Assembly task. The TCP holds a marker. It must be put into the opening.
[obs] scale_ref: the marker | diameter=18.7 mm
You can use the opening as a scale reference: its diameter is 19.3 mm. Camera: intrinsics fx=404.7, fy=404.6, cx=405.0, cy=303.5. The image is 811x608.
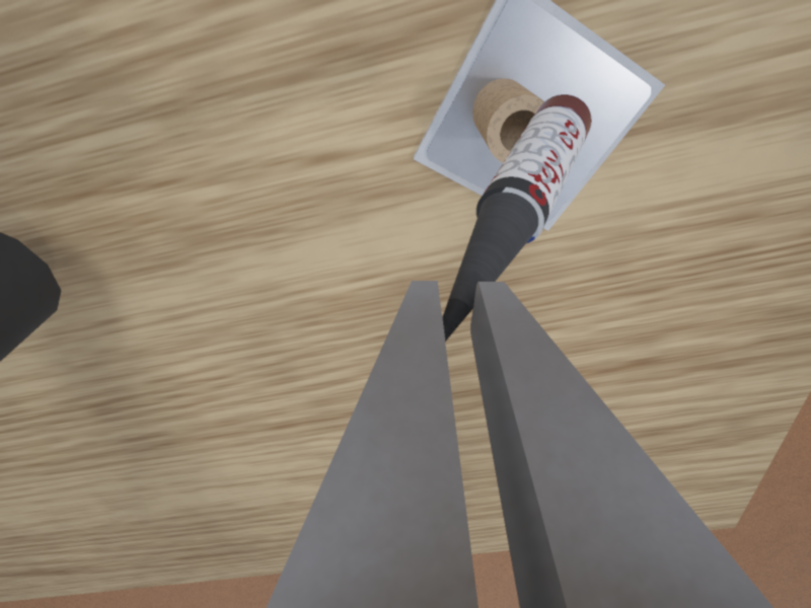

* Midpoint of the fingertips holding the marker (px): x=454, y=304
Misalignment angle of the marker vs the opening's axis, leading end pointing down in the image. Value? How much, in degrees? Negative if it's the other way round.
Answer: -15
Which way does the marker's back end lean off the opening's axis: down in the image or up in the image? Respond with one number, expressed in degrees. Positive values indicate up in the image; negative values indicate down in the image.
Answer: -15
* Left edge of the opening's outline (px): x=500, y=132
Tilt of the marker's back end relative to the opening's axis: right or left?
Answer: Left
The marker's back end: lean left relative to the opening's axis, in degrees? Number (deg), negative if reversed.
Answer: 28
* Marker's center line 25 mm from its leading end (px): x=541, y=159
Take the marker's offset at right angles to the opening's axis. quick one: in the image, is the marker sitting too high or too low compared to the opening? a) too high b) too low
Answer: a
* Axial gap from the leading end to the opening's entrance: 5.5 cm
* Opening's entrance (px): x=520, y=131
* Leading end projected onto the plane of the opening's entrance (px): x=523, y=92
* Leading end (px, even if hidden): x=562, y=121
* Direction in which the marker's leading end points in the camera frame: [0.47, -0.71, 0.53]
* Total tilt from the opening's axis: 32°
